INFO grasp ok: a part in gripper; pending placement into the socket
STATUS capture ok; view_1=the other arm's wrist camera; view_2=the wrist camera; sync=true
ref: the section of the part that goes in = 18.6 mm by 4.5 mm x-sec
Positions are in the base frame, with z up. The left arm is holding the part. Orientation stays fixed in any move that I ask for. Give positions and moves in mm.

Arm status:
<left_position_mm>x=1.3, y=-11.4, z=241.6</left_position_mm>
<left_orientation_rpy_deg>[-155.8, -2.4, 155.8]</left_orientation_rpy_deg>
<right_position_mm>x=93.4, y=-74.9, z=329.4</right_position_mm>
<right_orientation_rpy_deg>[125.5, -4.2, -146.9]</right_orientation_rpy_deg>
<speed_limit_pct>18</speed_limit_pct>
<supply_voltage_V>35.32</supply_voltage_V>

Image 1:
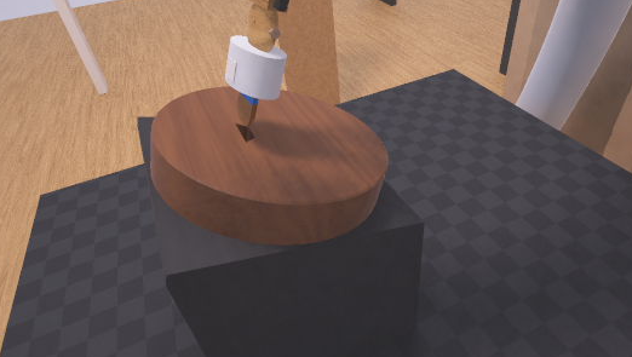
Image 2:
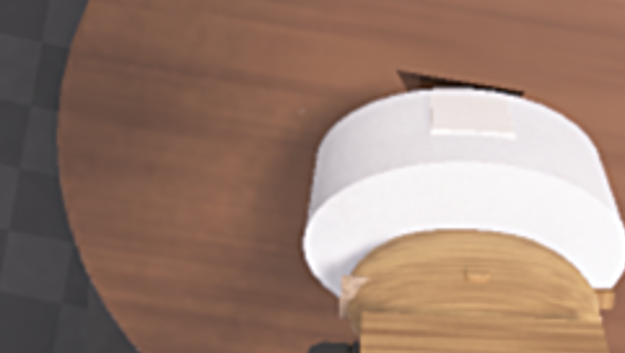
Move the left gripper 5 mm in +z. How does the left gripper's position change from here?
x=0.0, y=0.0, z=5.0
